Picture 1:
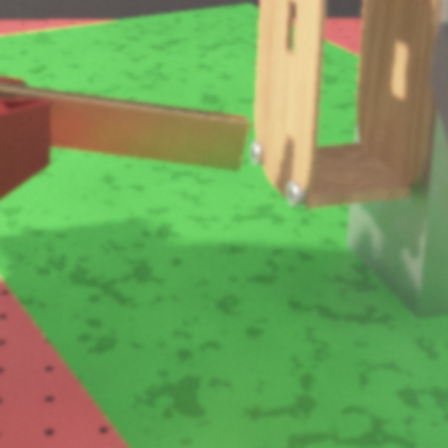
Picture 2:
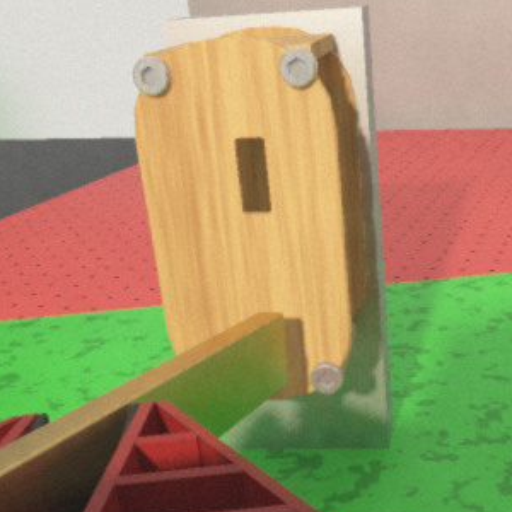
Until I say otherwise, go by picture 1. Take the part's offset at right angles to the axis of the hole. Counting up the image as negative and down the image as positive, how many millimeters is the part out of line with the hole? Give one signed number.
+28.1 mm
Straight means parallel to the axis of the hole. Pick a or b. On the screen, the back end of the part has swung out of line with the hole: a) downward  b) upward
b
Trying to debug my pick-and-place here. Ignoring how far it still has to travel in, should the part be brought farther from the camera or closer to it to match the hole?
Closer
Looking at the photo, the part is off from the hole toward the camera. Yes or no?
No
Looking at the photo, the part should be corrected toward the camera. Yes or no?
Yes
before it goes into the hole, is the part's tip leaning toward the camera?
yes
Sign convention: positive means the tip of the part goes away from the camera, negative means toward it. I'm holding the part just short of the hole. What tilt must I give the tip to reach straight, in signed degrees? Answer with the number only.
5.6
